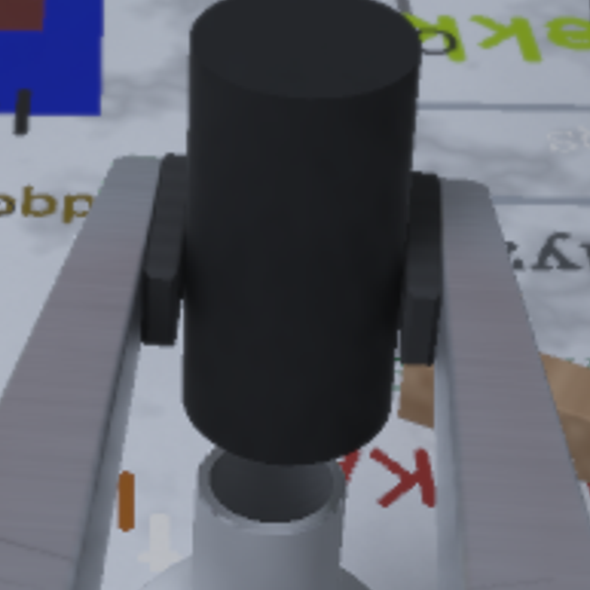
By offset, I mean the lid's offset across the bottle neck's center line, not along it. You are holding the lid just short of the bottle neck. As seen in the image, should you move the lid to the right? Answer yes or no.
No
